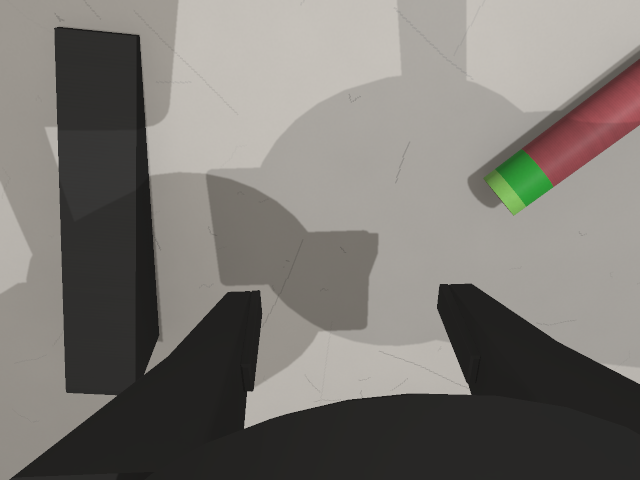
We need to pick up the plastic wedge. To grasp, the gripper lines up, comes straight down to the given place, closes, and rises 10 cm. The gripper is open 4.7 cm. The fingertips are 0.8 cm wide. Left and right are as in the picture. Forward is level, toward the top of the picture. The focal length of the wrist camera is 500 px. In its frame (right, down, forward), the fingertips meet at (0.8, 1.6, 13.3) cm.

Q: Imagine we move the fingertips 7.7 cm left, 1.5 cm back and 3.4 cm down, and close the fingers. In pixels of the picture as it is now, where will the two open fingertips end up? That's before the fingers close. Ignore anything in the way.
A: (40, 284) and (181, 279)

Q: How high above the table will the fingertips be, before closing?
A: 1.6 cm

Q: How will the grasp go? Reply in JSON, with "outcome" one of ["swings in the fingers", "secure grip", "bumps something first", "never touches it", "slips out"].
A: {"outcome": "secure grip"}

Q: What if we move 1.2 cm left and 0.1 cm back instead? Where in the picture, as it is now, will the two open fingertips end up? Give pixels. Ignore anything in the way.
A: (218, 305) and (394, 299)

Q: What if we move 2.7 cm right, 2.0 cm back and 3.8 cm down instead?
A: (348, 283) and (480, 278)

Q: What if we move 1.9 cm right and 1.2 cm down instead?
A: (330, 275) and (492, 269)

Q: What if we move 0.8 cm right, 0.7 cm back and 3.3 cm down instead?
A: (294, 259) and (436, 254)

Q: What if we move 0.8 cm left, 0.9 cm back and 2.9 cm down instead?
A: (245, 272) and (390, 268)

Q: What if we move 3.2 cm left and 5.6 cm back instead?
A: (170, 449) and (318, 443)
